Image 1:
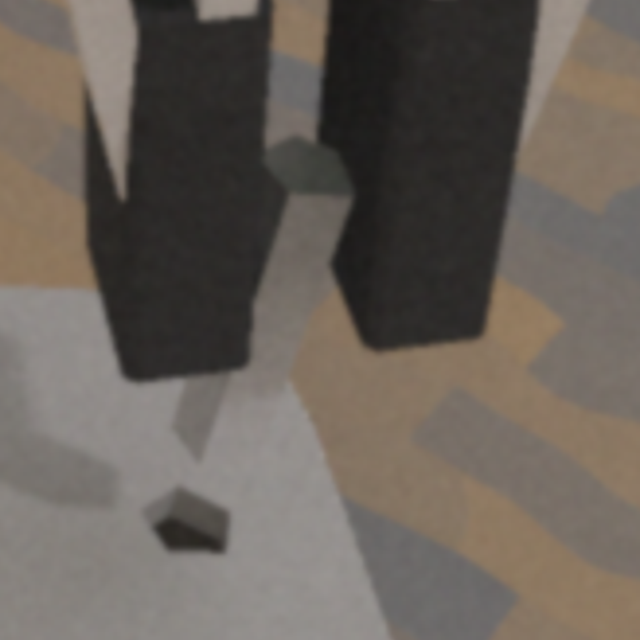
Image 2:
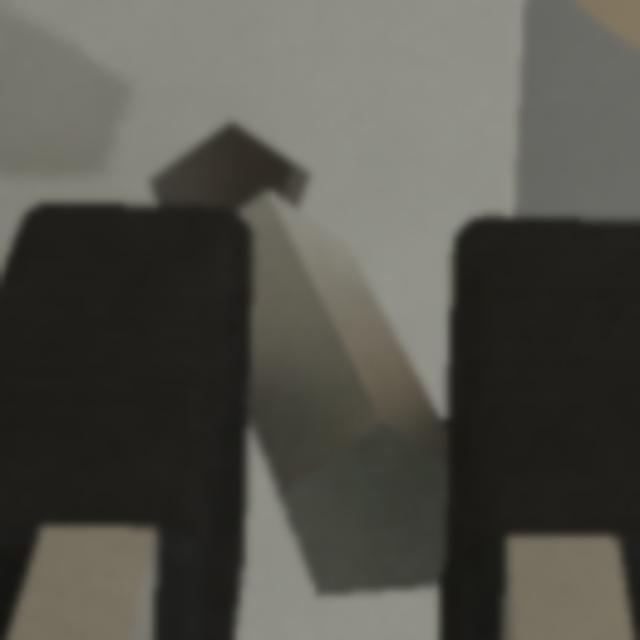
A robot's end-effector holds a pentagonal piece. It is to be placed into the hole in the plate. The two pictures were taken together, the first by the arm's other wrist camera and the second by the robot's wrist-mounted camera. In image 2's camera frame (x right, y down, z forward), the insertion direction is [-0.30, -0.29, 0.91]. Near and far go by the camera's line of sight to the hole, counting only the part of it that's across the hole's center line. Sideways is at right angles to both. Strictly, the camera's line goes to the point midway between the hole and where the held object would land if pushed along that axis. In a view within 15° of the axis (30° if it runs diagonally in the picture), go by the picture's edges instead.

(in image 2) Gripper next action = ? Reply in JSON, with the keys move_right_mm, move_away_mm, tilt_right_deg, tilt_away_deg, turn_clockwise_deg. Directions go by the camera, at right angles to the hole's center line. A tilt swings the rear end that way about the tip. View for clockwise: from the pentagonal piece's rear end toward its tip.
{"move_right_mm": -0.1, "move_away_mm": -0.1, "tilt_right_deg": 0, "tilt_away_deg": 0, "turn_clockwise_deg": 0}
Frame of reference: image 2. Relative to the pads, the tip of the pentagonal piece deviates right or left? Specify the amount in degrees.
Left, 12°
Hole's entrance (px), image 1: (188, 522)
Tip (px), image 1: (219, 438)
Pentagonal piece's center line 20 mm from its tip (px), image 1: (293, 217)
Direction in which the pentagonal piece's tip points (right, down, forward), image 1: [-0.21, 0.73, 0.65]
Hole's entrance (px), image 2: (230, 201)
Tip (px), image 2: (265, 270)
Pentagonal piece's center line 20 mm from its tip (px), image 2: (357, 469)
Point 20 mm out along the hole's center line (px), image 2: (311, 372)
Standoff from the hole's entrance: 8.7 mm
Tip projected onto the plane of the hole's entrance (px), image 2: (233, 202)
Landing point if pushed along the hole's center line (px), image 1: (190, 522)
